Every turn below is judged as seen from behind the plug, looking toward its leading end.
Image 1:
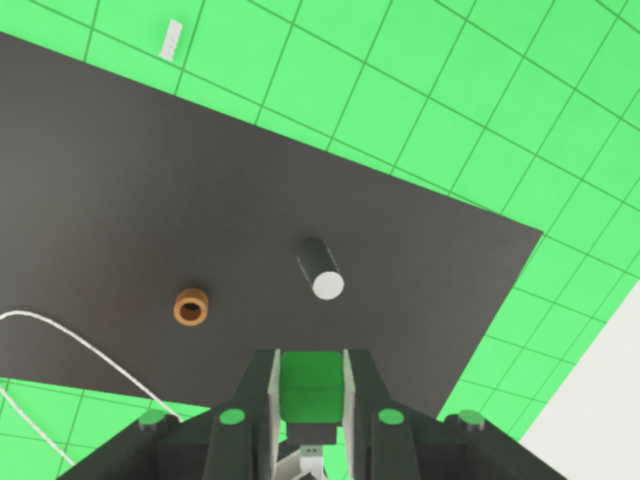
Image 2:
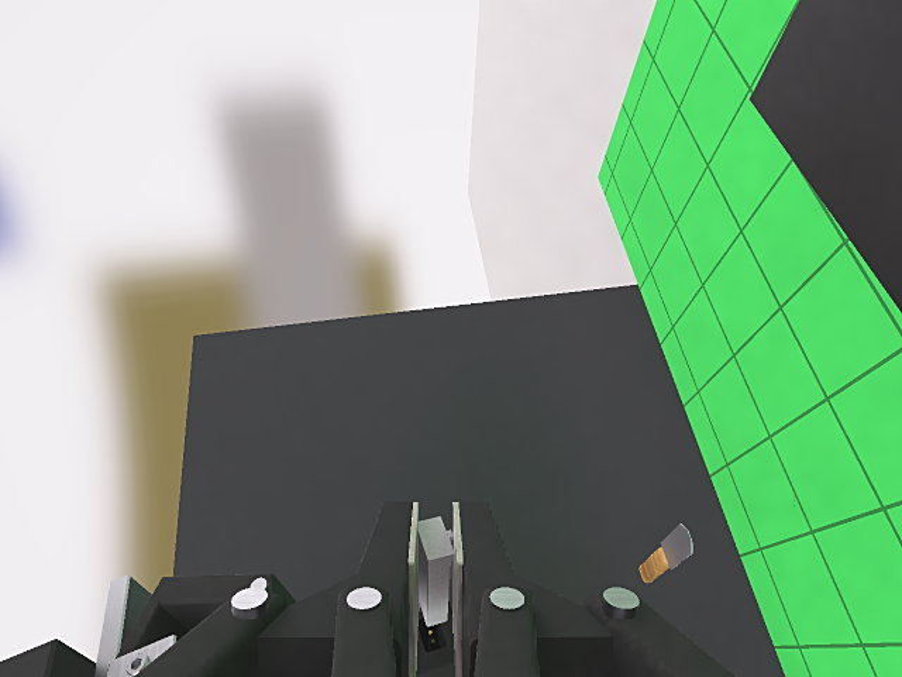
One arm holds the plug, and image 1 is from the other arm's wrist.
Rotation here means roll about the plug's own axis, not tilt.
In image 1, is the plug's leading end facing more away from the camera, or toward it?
toward
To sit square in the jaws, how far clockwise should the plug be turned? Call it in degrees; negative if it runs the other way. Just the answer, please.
17.4
